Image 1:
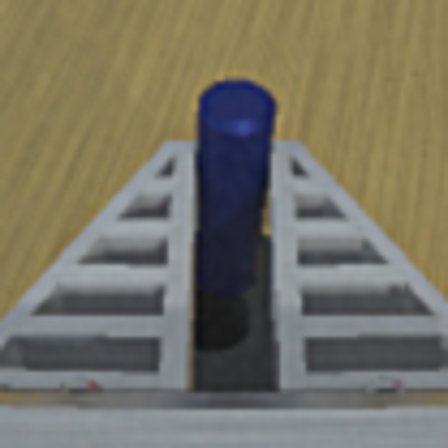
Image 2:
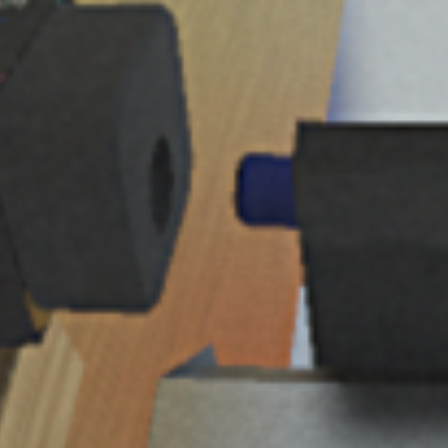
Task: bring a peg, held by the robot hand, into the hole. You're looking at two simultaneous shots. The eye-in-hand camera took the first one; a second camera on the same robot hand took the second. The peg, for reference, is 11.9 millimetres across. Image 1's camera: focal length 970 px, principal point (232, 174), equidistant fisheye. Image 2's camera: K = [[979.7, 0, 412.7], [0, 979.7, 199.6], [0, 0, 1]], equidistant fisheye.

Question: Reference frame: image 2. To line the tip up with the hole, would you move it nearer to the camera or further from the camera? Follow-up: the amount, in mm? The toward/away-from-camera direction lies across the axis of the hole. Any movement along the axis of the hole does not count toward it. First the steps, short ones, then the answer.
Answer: Image 2: tip at (237, 189), hole at (161, 184)
Image 1: tip at (225, 274), hole at (212, 317)
Let g be the gap along the axis, d the offset away from image 2's camera, and s the offset downward in image 2
s ≈ 0.5 mm
In image 2 it looks 12.1 mm out along the axis: 0.97 g + 0.24 d = 12.1
In image 1 it looks 2.7 mm across the axis (right is positive): 0.76 d + 0.65 s = 2.7
Solving: g = 11.7 mm, d = 3.1 mm
=> 3.1 mm nearer
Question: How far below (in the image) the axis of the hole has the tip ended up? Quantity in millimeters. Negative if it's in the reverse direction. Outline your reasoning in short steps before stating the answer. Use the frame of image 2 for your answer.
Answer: Tip at (237, 189), hole at (161, 184)
Gap along the axis ≈ 11.7 mm
Pushed straight in, it lands at (166, 187)
Its miss has a component of 2.9 px toward the bottom of the picture
Scale that way ≈ 6.32 px/mm
Offset = 2.9 / 6.32 = 0.5 mm
=> 0.5
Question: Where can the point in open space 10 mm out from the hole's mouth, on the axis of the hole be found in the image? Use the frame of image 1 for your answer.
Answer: (211, 287)
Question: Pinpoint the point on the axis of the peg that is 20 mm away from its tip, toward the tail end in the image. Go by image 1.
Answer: (230, 204)
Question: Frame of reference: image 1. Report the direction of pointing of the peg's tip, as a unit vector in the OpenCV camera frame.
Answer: [-0.05, 0.66, 0.75]
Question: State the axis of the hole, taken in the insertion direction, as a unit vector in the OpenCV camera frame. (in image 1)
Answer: [0.00, 0.67, 0.74]
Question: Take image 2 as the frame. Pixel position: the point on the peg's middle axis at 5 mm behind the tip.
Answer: (269, 190)
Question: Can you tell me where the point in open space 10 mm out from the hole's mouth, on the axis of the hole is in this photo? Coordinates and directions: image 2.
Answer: (224, 185)
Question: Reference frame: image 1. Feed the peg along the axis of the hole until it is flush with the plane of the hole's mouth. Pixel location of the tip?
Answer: (225, 310)
